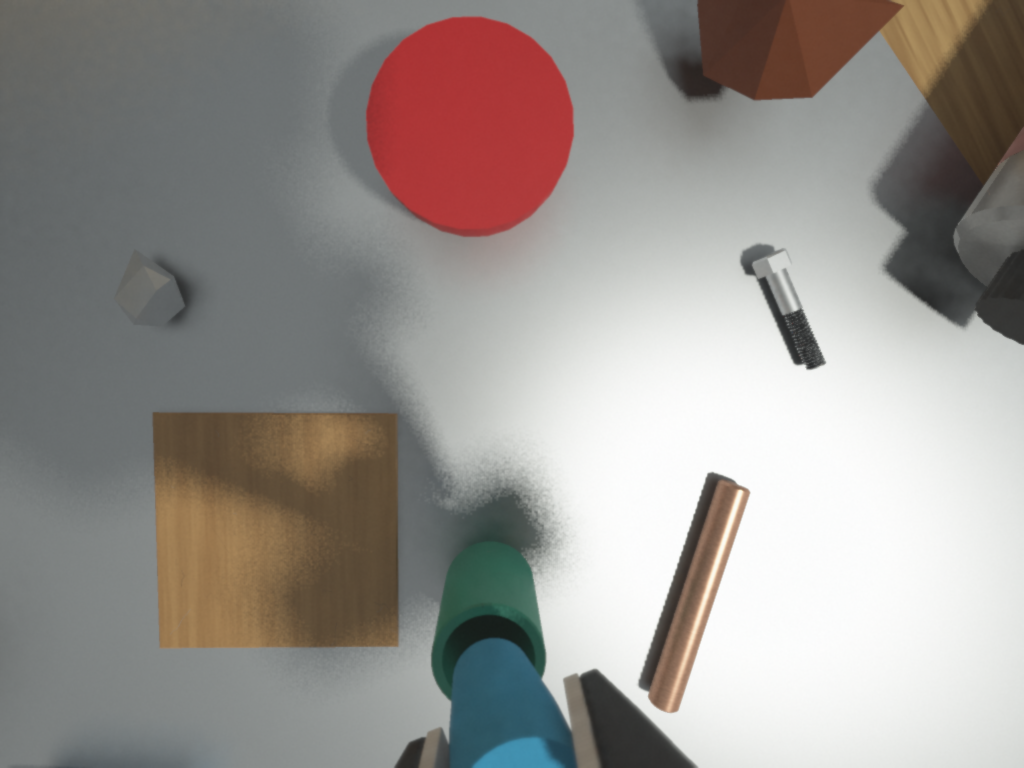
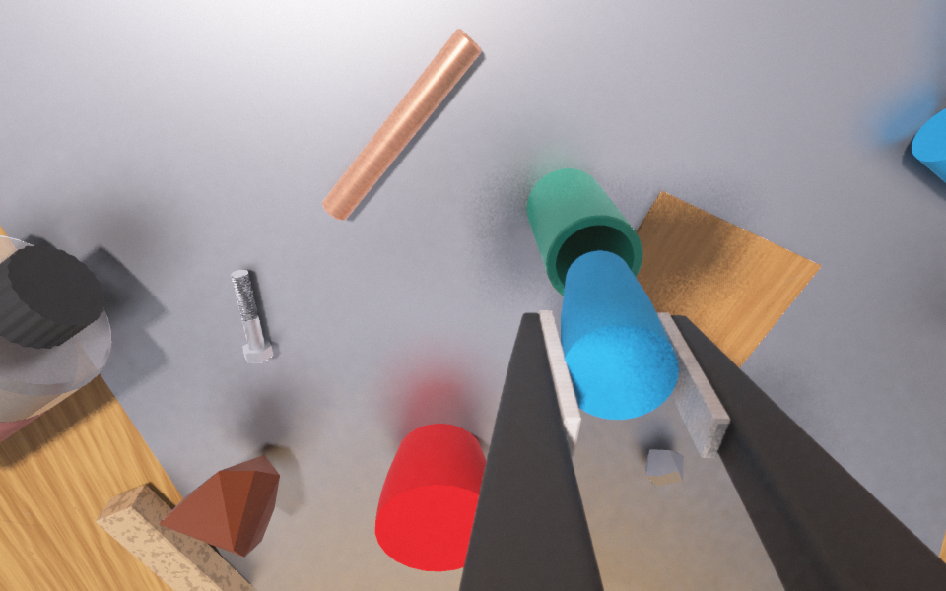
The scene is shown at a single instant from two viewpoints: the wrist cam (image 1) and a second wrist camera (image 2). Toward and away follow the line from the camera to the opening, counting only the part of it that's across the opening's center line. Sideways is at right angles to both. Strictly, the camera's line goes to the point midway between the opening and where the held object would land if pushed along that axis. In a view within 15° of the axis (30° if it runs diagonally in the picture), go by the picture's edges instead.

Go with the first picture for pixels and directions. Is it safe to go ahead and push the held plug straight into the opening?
No. Tilt the held plug's back end 7 degrees left and 2 degrees to the far side, pivoting on its leading end. Shift the held plug 0.7 mm left and 1.1 mm to the far side. Then guide it straight in.
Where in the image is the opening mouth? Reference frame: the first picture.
(488, 660)
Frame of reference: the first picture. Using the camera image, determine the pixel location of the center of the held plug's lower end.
(492, 676)
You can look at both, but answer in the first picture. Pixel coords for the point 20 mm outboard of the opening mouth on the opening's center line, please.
(487, 721)
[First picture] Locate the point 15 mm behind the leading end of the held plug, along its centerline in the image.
(504, 722)
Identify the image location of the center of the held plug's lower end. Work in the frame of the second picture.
(598, 280)
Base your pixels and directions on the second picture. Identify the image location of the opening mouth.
(594, 261)
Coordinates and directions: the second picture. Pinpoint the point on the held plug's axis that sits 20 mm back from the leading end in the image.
(608, 327)
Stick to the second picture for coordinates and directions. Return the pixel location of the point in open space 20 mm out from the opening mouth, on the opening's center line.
(617, 304)
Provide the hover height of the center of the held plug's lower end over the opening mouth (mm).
8.1
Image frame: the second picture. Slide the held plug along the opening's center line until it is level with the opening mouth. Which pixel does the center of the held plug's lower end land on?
(590, 264)
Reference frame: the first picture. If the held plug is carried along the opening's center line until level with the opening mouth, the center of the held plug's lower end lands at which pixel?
(492, 654)
